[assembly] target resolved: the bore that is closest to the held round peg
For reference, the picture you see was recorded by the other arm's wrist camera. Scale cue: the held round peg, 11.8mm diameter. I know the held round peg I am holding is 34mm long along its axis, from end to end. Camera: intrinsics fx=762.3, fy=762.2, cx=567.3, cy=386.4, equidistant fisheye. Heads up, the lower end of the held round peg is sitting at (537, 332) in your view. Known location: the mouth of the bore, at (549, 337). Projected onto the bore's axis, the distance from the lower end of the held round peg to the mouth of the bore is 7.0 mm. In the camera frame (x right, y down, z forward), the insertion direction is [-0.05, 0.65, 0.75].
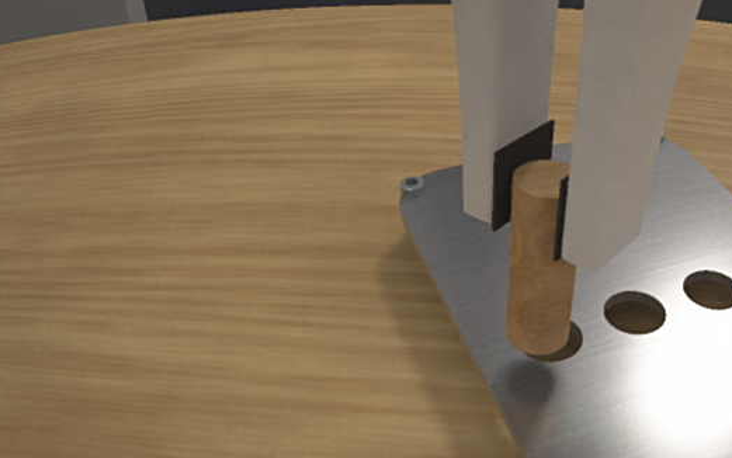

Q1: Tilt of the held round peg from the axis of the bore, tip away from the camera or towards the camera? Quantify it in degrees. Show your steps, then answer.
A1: Tip at (537, 332)
30 mm back along its center line: (547, 199)
If it were straight, that would be at (541, 202)
The difference has a component of 3.7 px away from the camera
At about 3.51 px/mm, that's 3.7 / 3.51 = 1.1 mm
Its top leans asin(1.1 / 30) = 2° that way, so its tip points towards the camera
Answer: towards, 2°
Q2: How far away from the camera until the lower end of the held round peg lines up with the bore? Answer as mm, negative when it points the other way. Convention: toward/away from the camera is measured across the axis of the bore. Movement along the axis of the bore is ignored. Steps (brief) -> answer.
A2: Tip at (537, 332), bore at (549, 337)
Gap along the axis ≈ 7.0 mm
Pushed straight in, it lands at (536, 358)
Its miss has a component of 21.1 px towards the camera
Scale that way ≈ 3.64 px/mm
Offset = 21.1 / 3.64 = 5.8 mm
Answer: +5.8
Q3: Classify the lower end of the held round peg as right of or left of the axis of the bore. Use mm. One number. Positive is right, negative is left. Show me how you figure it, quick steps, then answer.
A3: Tip at (537, 332), bore at (549, 337)
Gap along the axis ≈ 7.0 mm
Pushed straight in, it lands at (536, 358)
Its miss has a component of 12.2 px left
Scale that way ≈ 5.05 px/mm
Offset = 12.2 / 5.05 = 2.4 mm
Answer: -2.4
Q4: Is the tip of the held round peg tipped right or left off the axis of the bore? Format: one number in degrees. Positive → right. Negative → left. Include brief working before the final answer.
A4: Tip at (537, 332)
30 mm back along its center line: (547, 199)
If it were straight, that would be at (541, 202)
The difference has a component of 5.9 px right
At about 6.16 px/mm, that's 5.9 / 6.16 = 1.0 mm
Its top leans asin(1.0 / 30) = 2° that way, so its tip points left
Answer: -2
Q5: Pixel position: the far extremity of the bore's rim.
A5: (550, 314)
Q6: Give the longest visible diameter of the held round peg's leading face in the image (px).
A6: 62 px
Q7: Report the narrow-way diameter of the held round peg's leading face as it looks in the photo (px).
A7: 42 px
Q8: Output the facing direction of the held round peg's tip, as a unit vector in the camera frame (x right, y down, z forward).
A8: [-0.08, 0.68, 0.73]
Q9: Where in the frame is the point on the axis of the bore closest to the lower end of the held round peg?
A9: (550, 312)
